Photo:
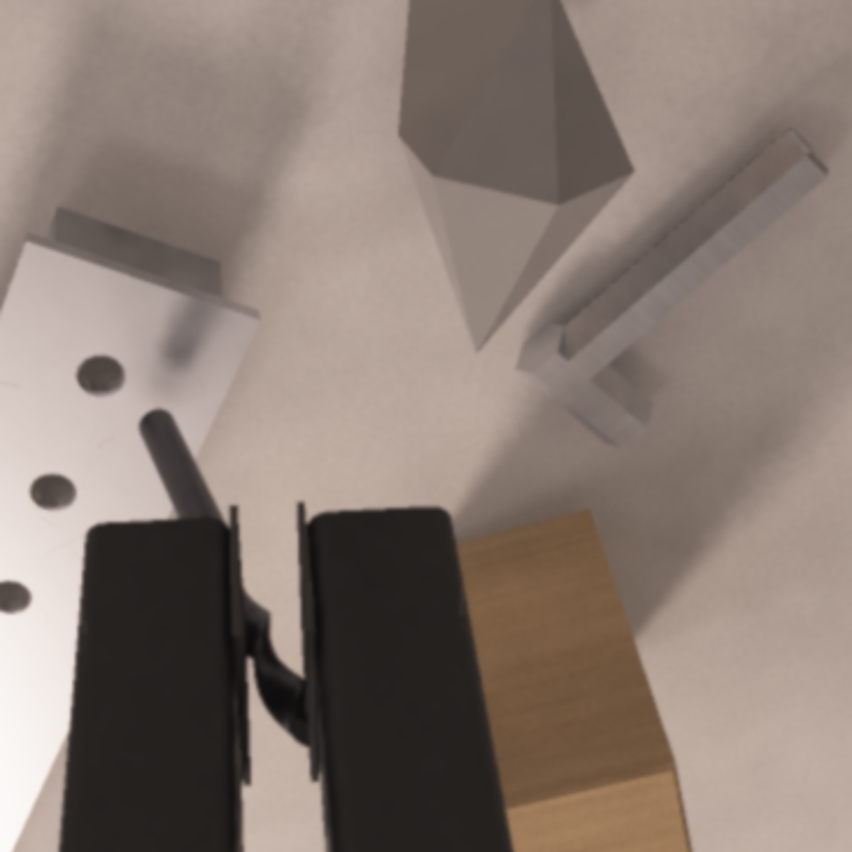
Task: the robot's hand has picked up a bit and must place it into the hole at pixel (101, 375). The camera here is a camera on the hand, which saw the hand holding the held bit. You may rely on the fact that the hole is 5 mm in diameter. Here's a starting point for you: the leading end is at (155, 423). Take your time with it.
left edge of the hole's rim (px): (79, 375)
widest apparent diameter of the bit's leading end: 30 px
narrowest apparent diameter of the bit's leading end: 26 px
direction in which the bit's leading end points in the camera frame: [-0.28, -0.54, 0.79]
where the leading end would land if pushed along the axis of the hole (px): (155, 404)
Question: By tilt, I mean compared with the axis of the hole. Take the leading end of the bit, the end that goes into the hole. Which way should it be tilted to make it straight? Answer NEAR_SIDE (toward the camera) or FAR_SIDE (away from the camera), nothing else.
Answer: NEAR_SIDE
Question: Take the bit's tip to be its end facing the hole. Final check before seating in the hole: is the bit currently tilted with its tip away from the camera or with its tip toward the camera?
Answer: It is tilted with its tip 6° away from the camera.
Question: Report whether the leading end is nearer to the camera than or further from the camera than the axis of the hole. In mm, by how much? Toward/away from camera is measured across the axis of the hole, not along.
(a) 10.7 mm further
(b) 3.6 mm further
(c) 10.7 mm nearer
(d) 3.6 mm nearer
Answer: b
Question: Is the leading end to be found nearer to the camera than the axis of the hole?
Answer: no
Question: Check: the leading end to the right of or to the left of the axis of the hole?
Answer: right
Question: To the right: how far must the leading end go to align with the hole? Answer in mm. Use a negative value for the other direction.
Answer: -6.3
